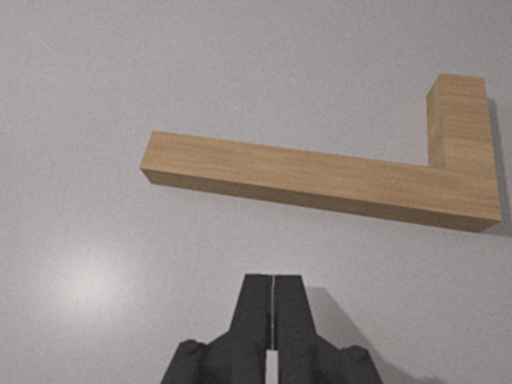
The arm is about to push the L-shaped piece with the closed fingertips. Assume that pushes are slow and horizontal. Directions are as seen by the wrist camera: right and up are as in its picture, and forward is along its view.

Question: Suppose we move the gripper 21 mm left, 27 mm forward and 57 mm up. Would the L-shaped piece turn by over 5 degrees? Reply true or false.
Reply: true
